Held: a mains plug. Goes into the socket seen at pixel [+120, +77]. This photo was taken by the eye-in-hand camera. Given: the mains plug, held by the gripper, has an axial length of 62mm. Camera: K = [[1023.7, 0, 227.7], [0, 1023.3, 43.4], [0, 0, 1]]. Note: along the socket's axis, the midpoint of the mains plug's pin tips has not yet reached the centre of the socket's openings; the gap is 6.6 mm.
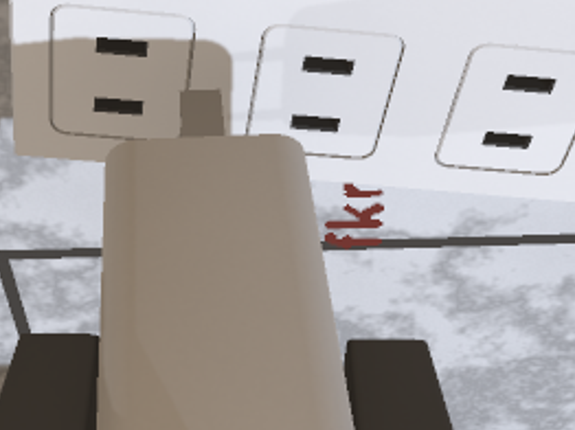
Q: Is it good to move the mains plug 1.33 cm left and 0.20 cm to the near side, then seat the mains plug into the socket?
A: Not yet. Swing the mains plug's back end 5° left, pivoting on its tip. Roll it 6° clockwise, as seen from its back end. Then make that move, and push it straight in.
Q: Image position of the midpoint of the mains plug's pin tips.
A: [200, 122]
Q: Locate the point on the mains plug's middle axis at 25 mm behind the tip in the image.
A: [208, 246]
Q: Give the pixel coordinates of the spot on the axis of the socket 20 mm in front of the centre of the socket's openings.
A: [107, 168]
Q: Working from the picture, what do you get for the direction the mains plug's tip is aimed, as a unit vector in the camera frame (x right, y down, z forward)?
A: [-0.07, -0.63, 0.77]
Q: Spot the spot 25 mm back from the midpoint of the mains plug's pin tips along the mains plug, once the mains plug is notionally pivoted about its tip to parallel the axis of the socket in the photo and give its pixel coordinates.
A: [194, 247]
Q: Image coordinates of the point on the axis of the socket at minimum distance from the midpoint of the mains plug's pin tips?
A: [116, 105]
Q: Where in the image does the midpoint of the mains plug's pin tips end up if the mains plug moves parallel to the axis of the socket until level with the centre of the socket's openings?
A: [201, 93]
